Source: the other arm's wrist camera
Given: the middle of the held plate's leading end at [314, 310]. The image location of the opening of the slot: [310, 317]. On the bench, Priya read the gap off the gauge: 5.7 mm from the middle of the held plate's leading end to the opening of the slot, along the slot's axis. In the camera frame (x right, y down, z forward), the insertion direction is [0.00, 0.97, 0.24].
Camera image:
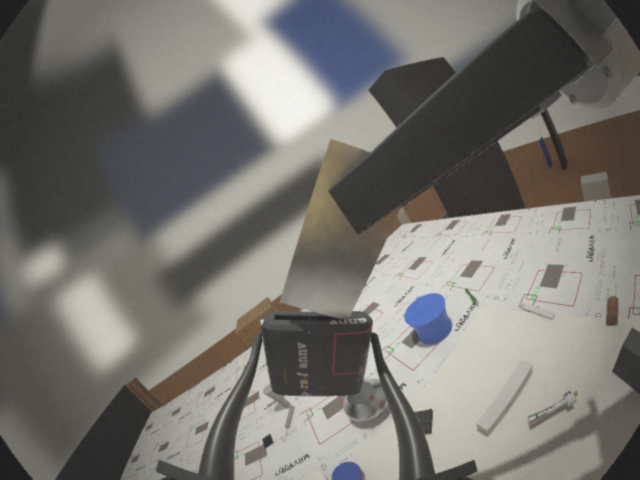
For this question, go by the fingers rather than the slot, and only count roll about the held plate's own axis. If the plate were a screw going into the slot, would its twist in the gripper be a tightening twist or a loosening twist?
It would be a loosening twist of 28 degrees.

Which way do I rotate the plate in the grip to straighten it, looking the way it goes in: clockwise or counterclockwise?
clockwise

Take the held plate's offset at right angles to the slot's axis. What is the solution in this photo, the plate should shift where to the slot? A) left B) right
A

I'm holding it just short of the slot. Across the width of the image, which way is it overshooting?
To the right.

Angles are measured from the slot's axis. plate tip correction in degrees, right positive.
17

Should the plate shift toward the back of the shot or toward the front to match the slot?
Toward the back

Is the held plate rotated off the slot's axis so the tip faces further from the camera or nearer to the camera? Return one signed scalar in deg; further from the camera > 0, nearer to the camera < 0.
9

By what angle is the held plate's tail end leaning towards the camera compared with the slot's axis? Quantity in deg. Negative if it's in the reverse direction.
9

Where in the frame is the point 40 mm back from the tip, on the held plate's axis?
[341, 240]

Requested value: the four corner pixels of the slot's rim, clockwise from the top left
[275, 314], [345, 314], [346, 319], [274, 319]

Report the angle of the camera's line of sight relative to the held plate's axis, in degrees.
52 degrees

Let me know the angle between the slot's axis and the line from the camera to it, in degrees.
56 degrees

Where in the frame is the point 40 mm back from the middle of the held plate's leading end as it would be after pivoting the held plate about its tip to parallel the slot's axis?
[313, 232]

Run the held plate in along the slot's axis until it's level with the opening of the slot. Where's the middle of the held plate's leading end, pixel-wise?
[314, 319]
